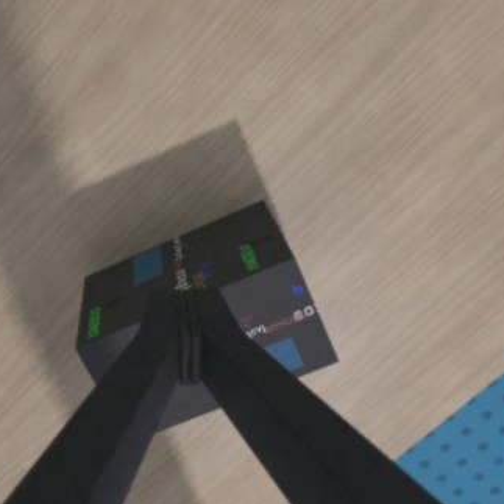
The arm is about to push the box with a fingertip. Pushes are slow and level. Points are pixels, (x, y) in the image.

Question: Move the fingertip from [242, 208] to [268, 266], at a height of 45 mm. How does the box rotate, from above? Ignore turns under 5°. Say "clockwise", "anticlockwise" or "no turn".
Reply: clockwise

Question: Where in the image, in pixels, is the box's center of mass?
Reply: [199, 315]

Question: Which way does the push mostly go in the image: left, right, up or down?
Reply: down
